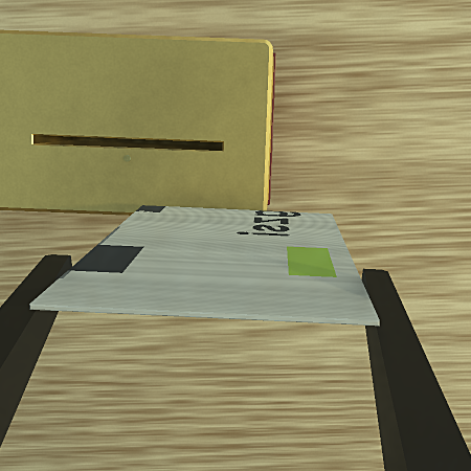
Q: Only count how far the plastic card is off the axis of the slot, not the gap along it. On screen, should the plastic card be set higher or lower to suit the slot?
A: higher
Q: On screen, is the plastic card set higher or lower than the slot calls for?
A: lower
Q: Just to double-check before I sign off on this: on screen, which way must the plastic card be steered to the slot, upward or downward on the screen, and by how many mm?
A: Upward, 18.9 mm
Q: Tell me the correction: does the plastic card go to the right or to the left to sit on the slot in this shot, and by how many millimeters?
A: To the left, 32.3 millimeters
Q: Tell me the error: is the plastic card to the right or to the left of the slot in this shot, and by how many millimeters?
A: To the right, 32.3 millimeters
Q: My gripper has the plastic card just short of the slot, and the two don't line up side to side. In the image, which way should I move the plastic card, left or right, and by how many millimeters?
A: Left, 32.3 mm
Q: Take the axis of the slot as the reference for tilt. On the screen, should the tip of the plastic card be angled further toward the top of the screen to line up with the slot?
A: No
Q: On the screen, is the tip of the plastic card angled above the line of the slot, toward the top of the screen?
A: Yes
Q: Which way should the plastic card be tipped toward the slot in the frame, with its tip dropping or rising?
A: dropping
